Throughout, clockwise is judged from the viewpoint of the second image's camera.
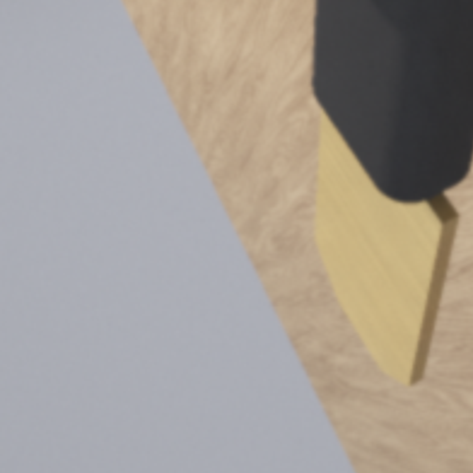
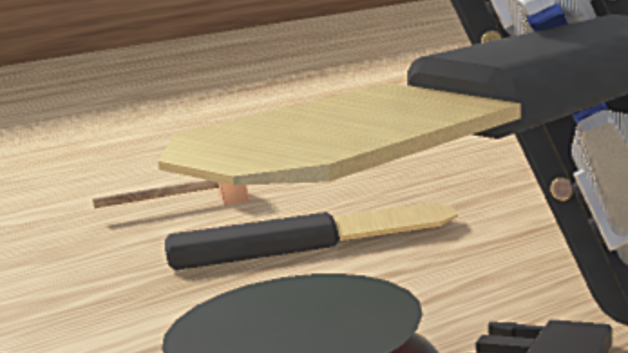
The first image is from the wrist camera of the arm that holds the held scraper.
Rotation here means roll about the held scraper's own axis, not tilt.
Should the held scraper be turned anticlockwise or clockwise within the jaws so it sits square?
anticlockwise

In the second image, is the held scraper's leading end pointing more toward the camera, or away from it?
toward

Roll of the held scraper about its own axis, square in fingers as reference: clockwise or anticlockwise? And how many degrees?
31 degrees clockwise
